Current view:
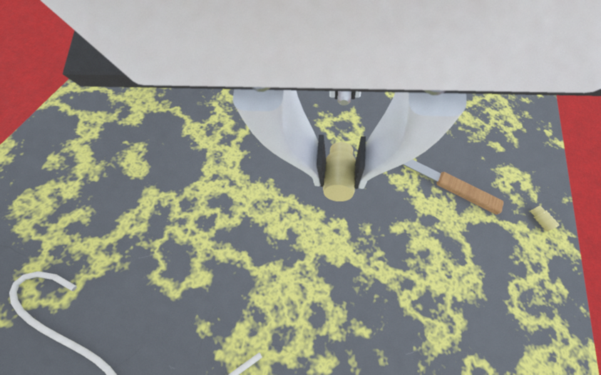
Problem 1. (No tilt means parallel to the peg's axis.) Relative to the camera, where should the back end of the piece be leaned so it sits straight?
Away from the camera

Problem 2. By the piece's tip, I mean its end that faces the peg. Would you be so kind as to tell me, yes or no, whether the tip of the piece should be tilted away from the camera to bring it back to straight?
No

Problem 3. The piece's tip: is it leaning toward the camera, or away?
away

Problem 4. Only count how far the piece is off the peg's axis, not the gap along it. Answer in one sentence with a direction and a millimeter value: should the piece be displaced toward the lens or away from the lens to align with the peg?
It should be displaced 7 mm toward the lens.

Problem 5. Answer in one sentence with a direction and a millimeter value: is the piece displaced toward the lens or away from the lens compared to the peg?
It is displaced 7 mm away from the lens.

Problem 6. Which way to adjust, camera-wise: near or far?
Near.
